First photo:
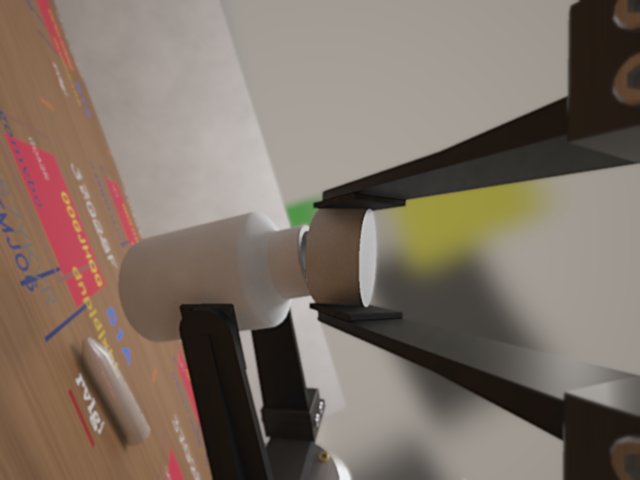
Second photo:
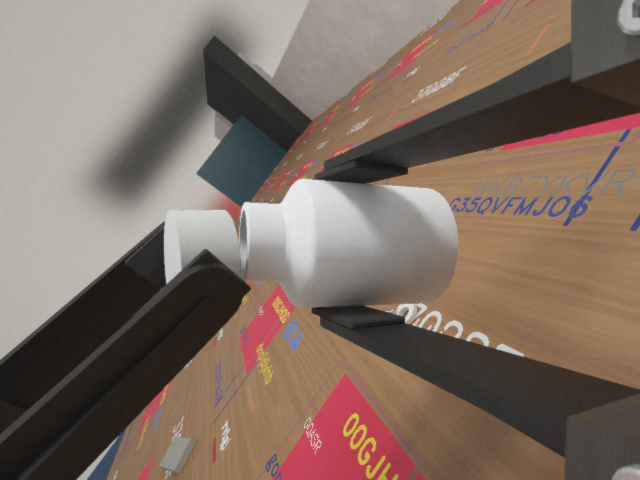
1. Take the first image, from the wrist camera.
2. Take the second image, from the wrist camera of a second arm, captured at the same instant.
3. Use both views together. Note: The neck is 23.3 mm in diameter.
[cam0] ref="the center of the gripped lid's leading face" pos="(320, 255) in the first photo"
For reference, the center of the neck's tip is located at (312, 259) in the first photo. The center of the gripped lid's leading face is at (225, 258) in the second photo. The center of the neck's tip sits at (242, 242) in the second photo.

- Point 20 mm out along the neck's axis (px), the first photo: (372, 247)

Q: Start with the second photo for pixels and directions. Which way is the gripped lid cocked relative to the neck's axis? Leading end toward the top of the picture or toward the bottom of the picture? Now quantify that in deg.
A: 4 degrees up

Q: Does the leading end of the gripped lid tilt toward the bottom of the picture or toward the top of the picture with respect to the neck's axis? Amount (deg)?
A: 4 degrees up
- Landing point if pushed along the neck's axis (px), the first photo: (306, 258)
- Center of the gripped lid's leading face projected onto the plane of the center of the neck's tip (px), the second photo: (241, 258)
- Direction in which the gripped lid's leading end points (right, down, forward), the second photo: [0.87, -0.05, 0.50]

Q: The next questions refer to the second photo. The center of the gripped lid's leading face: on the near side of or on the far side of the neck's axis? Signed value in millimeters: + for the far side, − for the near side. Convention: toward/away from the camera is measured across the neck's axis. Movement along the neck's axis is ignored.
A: 3

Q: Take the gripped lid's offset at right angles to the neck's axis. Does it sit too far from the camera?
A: Yes.
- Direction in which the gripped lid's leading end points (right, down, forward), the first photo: [-0.96, -0.03, 0.29]
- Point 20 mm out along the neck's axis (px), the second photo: (169, 240)

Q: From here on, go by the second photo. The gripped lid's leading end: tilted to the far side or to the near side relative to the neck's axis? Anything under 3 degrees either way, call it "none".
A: Far side
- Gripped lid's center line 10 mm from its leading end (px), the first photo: (352, 256)

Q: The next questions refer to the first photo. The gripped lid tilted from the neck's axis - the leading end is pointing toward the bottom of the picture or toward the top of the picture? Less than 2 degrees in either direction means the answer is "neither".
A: Up

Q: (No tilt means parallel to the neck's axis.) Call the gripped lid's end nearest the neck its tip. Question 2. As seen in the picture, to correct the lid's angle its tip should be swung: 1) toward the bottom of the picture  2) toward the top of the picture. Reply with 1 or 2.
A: 1
